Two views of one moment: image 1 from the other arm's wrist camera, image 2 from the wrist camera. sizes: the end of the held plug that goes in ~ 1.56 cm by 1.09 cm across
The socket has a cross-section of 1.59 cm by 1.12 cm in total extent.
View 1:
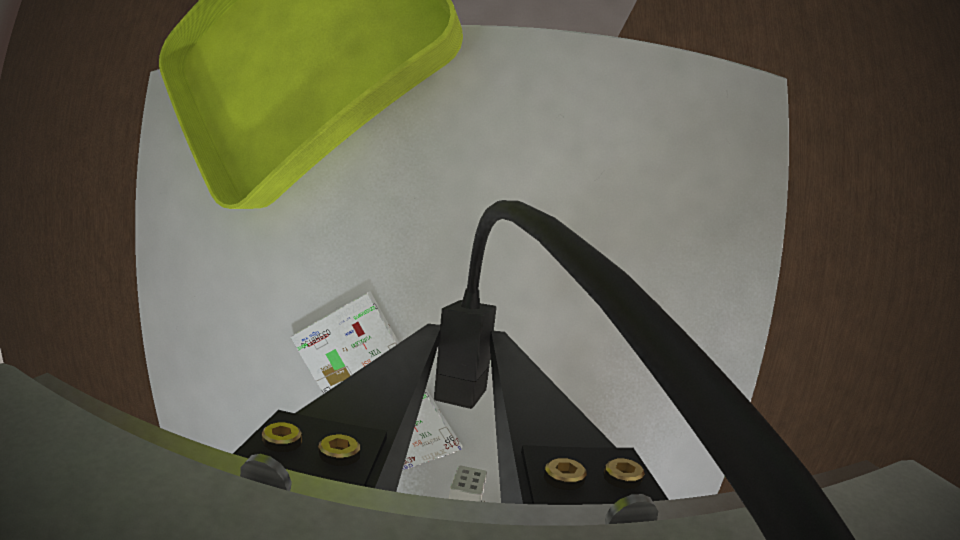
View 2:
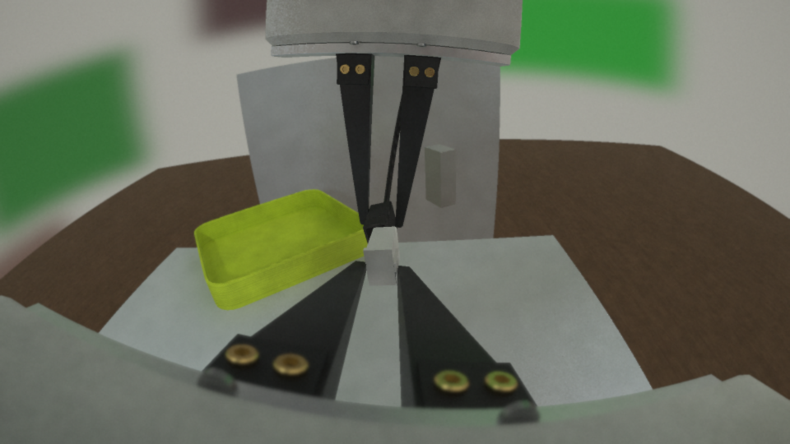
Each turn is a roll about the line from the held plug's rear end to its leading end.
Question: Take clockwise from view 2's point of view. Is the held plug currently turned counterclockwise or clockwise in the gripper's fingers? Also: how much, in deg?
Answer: 12° counterclockwise
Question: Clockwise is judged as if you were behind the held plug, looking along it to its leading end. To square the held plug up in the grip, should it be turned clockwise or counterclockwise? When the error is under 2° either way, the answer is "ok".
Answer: Clockwise
